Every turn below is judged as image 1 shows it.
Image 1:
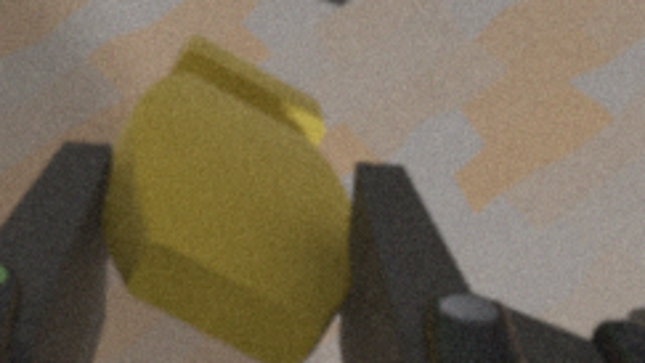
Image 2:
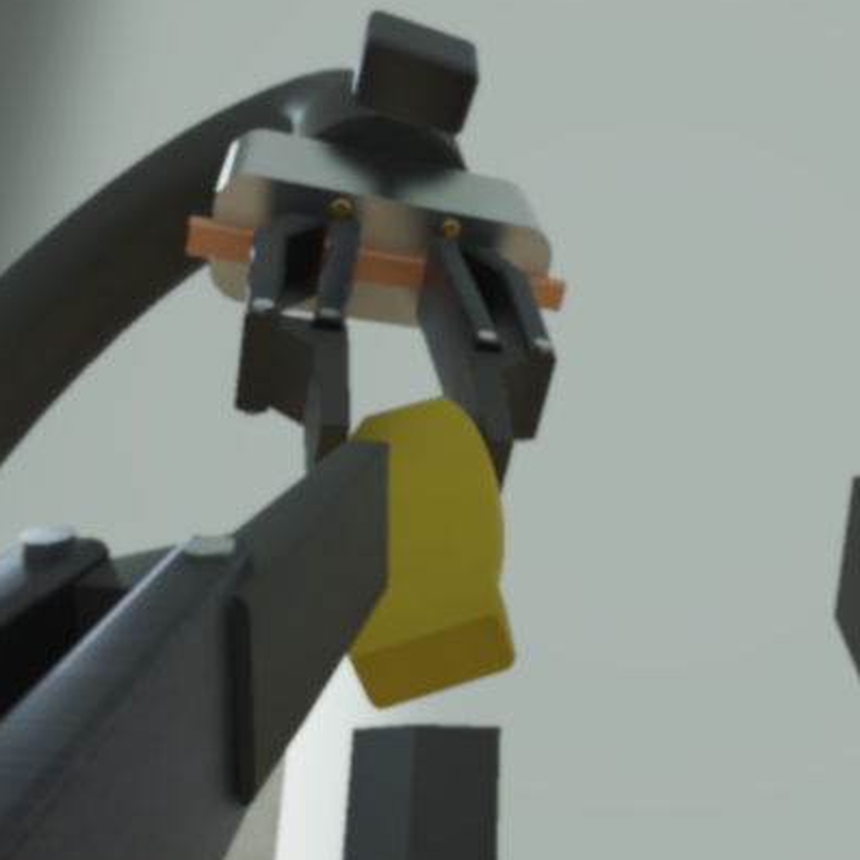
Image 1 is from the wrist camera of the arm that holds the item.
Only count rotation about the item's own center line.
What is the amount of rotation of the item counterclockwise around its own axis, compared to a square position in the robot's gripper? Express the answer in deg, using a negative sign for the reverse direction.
-26
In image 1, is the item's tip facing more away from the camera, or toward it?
away
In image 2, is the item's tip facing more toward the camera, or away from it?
toward
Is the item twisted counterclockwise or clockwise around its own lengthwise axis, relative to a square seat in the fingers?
clockwise
